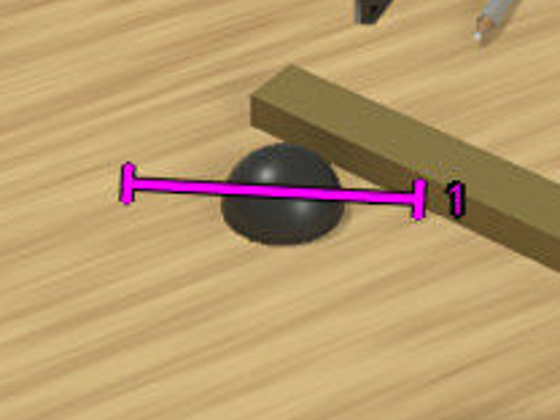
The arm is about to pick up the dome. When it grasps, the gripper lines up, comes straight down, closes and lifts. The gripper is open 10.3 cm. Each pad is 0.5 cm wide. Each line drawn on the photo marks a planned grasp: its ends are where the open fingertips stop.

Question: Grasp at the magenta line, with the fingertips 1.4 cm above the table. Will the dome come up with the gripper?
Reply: No.
